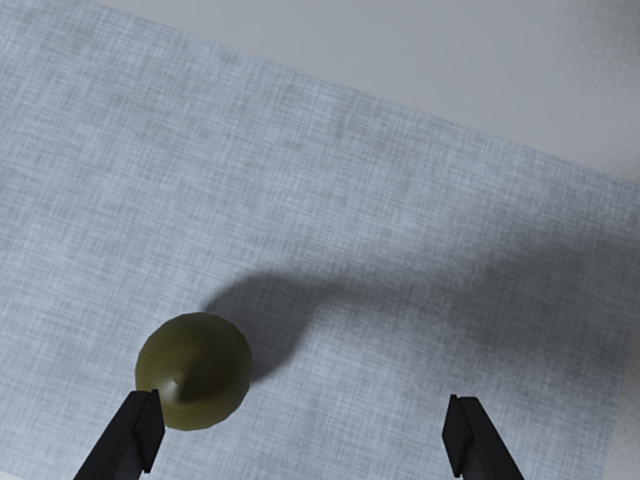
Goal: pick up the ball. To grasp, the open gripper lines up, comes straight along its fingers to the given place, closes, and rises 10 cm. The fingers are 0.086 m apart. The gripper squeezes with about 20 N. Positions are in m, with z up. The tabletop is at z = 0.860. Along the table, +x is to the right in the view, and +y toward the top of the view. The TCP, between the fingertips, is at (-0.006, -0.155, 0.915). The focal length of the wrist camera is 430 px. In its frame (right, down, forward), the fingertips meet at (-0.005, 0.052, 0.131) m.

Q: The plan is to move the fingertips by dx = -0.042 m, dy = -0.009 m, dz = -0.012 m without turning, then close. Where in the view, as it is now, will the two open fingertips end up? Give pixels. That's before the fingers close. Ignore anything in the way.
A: (42, 430) and (307, 434)

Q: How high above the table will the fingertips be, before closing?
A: 0.043 m

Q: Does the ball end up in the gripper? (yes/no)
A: no

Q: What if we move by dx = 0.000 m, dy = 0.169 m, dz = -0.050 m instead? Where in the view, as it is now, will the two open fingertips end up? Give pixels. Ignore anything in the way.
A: (217, 14) and (396, 21)

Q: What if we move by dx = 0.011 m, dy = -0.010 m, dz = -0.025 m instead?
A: (215, 422) and (454, 426)

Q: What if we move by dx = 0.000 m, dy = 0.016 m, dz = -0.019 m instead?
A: (183, 349) and (426, 354)

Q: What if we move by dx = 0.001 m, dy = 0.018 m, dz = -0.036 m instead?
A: (197, 339) and (416, 344)

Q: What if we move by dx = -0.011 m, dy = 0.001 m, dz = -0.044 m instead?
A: (170, 383) and (383, 387)

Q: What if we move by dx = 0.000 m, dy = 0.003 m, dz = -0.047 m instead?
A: (201, 374) and (409, 378)
